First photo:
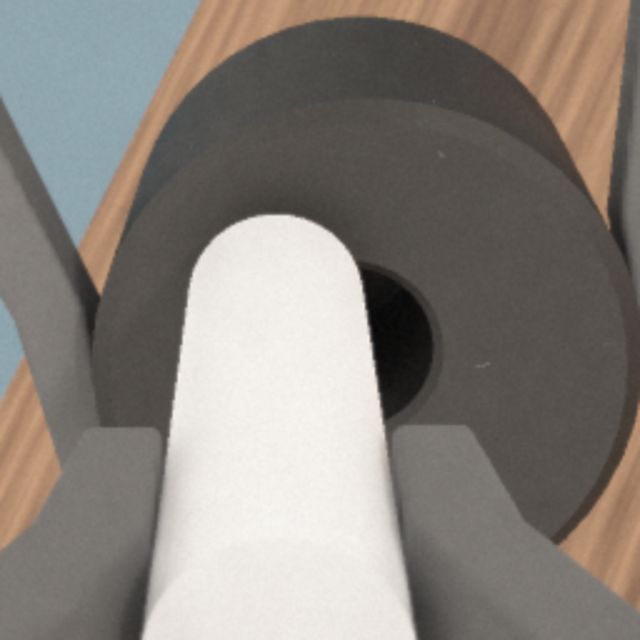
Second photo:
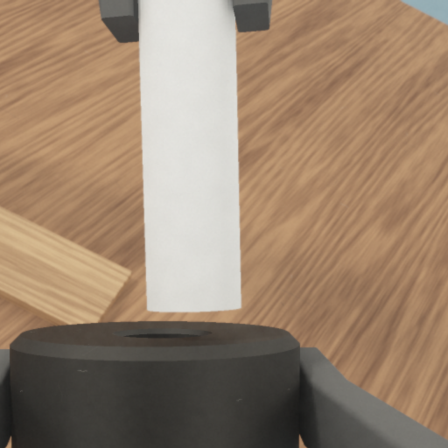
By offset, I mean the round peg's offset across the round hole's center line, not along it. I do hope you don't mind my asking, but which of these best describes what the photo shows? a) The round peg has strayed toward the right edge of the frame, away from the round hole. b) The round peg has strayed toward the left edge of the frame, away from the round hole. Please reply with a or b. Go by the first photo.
b
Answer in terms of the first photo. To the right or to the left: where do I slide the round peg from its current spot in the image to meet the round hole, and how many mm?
To the right, 7.2 mm
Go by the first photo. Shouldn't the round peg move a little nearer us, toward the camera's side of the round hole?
No
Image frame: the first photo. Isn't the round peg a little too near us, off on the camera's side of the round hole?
Yes
